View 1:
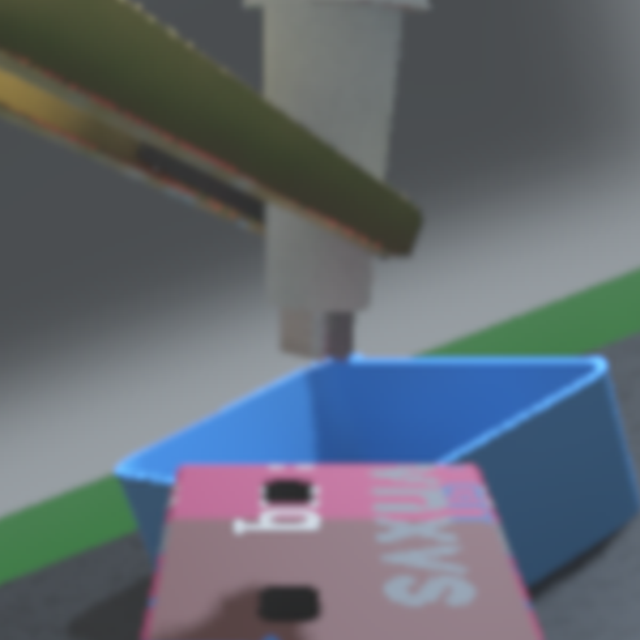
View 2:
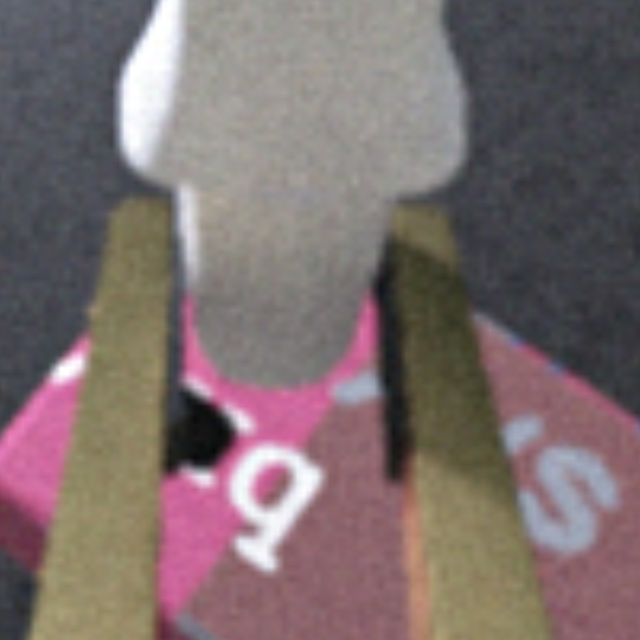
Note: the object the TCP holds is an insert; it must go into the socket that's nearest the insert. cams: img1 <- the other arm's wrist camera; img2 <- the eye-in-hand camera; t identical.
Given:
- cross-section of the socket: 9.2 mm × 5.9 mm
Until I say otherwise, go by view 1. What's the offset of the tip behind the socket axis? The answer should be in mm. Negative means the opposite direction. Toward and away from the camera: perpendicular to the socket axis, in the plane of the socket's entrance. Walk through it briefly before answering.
View 1: tip at [315, 355], socket at [287, 491]
View 2: tip at [272, 357], socket at [180, 421]
Let g be the gap along the axis, d the offset away from view 1's camera, and s the offset to the right in view 1
s ≈ 2.8 mm
In view 1 it looks 14.1 mm out along the axis: 0.95 g + 0.33 d = 14.1
In view 2 it looks 5.6 mm across the axis (right is positive): -0.89 d + 0.45 s = 5.6
Solving: g = 16.5 mm, d = -4.9 mm
=> -4.9
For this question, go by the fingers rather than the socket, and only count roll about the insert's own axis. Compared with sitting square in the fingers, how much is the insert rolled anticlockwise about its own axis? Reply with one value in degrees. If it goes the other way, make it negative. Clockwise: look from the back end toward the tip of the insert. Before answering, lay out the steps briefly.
Across its tip, its midline runs from [296, 356] to [333, 354]
Square in the fingers, that would run from [296, 356] to [333, 354]
So it's rolled about 0°
=> 0
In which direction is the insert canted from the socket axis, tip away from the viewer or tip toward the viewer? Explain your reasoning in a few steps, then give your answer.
If it were straight, the insert would be seen about 76° from end-on
It's seen about 82° from end-on
Its back end leans 82 - 76 = 6° away from the viewer, so its tip points toward the viewer
=> Toward
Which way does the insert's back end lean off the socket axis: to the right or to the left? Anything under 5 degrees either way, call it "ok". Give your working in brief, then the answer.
Tip at [315, 355]
30 mm back along its center line: [331, 43]
If it were straight, that would be at [319, 42]
The difference has a component of 12.1 px to the right
At about 10.43 px/mm, that's 12.1 / 10.43 = 1.2 mm
Its back end leans asin(1.2 / 30) = 2° that way, so its tip points to the left
=> ok
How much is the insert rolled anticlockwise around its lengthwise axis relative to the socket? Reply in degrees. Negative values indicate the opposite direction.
35
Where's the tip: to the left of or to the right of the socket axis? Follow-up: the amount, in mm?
Right, 2.8 mm
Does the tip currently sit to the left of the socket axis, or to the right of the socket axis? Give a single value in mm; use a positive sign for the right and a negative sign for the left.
2.8
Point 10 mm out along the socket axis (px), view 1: [288, 404]
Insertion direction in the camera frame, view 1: [-0.01, 0.91, 0.42]
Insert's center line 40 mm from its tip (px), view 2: [300, 48]
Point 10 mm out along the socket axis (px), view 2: [189, 377]
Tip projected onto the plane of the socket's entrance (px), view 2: [251, 431]
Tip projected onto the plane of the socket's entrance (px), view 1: [313, 506]
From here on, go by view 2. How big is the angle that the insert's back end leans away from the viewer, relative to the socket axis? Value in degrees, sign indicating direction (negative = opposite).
4
